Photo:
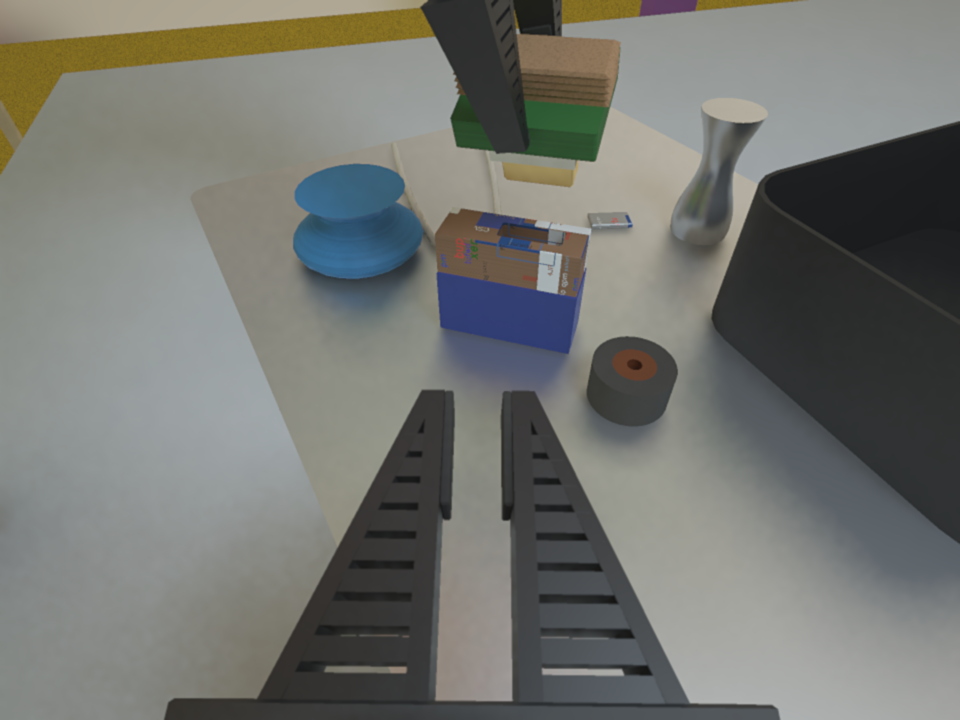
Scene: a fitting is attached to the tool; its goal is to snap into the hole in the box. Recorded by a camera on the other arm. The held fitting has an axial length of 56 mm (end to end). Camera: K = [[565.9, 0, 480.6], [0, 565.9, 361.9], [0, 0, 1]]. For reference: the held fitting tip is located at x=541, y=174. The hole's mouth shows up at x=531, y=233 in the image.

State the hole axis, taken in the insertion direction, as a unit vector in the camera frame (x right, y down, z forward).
[0.01, 0.70, 0.71]
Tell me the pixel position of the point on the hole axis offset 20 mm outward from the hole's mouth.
x=534, y=193
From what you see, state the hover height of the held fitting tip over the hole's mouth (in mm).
29
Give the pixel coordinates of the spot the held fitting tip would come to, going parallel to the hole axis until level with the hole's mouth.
x=536, y=234
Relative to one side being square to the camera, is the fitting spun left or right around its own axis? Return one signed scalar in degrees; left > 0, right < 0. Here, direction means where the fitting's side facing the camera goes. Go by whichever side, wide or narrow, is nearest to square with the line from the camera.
16
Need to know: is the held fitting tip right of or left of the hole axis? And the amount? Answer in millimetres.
2 mm right
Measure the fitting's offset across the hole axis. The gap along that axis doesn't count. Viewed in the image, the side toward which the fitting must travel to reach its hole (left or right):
Left
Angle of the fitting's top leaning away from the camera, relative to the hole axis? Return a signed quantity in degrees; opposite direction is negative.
-19
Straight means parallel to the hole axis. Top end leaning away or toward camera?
toward
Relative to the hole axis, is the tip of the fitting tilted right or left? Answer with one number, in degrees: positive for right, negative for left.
5
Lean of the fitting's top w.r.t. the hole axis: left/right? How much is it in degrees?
5 deg left
